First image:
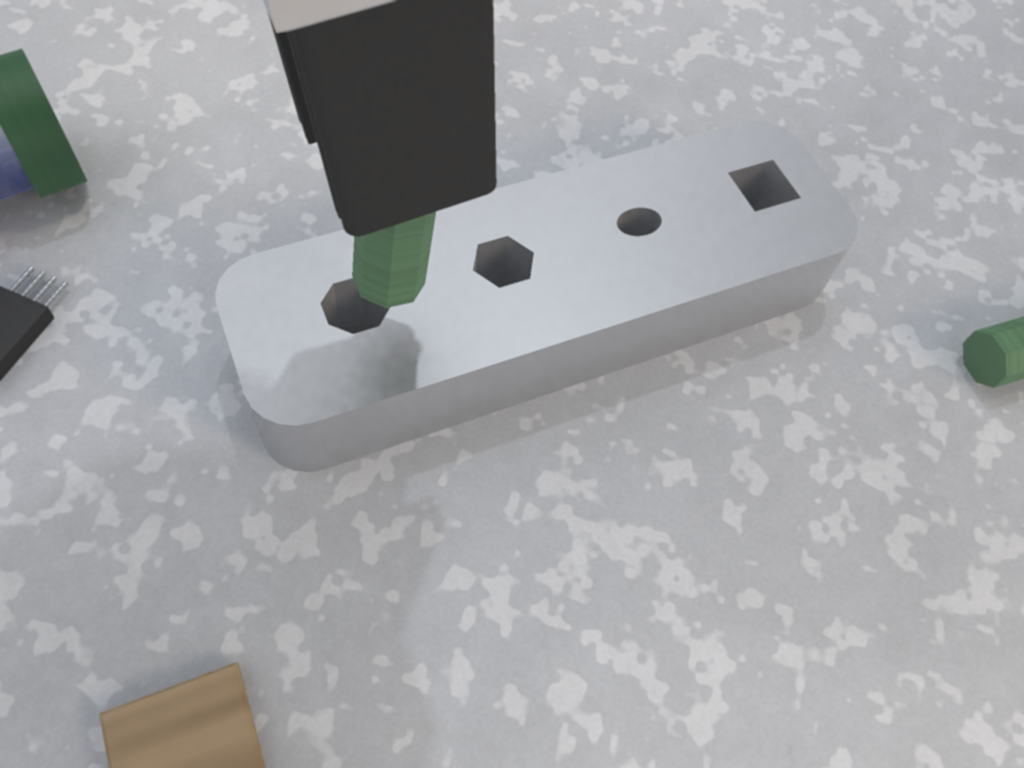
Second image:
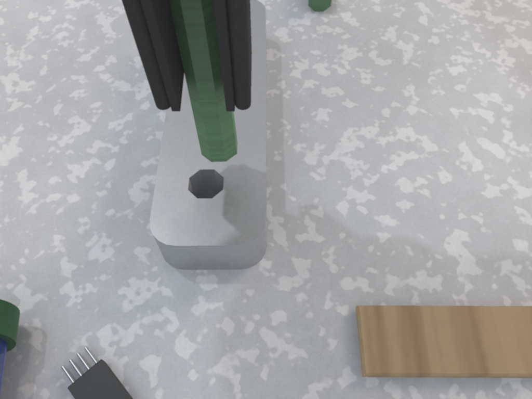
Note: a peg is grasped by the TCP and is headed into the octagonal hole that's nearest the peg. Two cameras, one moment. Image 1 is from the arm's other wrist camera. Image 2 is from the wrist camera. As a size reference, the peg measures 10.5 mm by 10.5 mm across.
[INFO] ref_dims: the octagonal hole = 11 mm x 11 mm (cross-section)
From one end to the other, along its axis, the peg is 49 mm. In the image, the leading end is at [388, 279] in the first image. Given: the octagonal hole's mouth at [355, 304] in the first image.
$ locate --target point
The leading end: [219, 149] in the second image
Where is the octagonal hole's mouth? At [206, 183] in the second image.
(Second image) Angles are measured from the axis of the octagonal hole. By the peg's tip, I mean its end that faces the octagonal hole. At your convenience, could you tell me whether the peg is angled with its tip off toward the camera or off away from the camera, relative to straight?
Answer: Toward

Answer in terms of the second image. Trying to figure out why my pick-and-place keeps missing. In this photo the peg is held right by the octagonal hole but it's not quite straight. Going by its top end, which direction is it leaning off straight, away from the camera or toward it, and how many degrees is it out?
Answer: Away from the camera, 7.4°

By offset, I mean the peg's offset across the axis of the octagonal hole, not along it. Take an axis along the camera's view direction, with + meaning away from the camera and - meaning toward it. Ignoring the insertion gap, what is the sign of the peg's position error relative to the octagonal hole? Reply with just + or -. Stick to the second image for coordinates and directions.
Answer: +
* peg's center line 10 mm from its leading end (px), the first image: [393, 235]
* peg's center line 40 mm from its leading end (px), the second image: [199, 25]
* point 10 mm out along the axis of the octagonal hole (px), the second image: [201, 164]
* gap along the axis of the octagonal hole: 0.012 m
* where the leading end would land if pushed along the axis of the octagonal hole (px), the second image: [223, 171]
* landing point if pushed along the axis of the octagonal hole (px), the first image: [392, 321]

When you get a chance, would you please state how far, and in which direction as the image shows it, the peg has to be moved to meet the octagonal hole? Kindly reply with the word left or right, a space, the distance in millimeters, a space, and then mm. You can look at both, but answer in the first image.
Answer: left 6 mm
